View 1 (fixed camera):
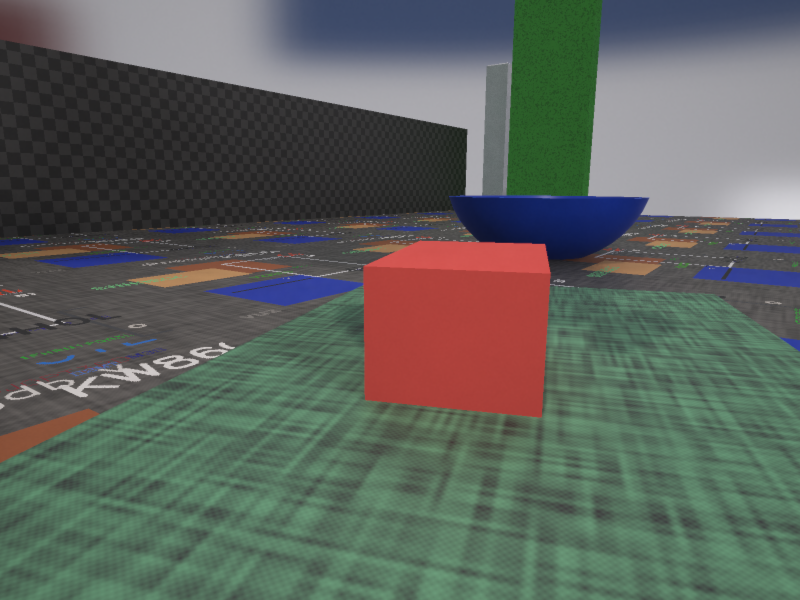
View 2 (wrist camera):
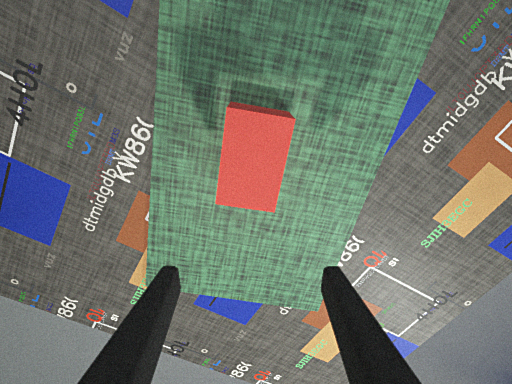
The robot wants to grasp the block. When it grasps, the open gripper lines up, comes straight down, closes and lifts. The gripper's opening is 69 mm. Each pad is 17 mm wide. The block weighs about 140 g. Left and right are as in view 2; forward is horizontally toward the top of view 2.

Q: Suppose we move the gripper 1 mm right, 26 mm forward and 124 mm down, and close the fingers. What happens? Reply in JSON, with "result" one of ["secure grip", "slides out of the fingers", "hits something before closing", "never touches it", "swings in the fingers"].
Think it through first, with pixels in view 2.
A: Open fingertips: (213, 154) and (292, 154)
Their height above the table: 14 mm
Way in: clear.
The fingers overlap it by 26 mm from their tips.
Width at the pads: 52 mm
Once gripped, the pads press on it about 10° from head-on.
Weight: about 140 g
Center of mass: (252, 156), 1 mm horizontally from the middle of where it's gripped
The pads can hold that.
Answer: {"result": "secure grip"}
